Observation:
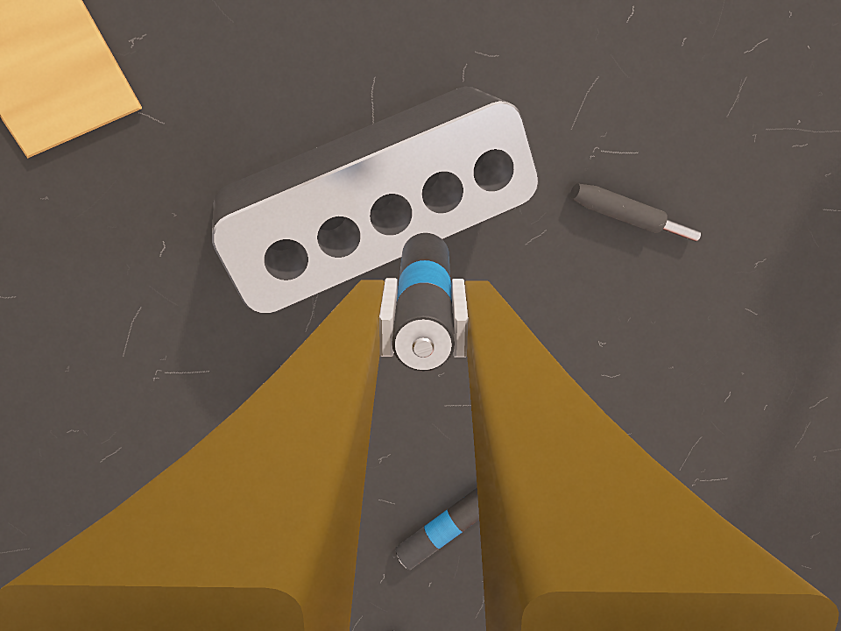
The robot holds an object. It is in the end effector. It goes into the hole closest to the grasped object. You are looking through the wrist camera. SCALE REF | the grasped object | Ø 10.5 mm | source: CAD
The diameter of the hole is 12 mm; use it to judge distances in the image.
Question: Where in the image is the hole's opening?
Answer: x=391, y=214
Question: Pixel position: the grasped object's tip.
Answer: x=425, y=254
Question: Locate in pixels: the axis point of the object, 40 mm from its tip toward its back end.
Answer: x=423, y=334
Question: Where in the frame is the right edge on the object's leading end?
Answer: x=448, y=254
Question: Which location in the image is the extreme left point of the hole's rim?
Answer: x=369, y=216
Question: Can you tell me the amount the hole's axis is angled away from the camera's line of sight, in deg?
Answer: 20°
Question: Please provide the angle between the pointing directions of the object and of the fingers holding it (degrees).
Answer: 0°
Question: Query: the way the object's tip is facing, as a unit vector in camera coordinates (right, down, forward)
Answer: [0.01, -0.41, 0.91]
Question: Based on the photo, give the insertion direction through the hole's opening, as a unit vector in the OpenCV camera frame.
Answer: [-0.24, -0.40, 0.88]
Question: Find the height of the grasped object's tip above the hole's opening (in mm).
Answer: 42.2 mm
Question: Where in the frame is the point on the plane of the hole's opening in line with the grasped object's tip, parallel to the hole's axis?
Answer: x=387, y=203
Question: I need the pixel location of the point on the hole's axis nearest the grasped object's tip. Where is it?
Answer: x=429, y=268
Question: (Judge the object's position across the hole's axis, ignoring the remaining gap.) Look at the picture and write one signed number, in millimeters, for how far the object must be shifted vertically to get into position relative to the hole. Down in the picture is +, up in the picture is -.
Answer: +3.4 mm
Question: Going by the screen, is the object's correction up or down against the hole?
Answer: The correction is down on the screen.
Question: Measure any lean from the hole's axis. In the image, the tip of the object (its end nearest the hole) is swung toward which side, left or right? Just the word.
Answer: right
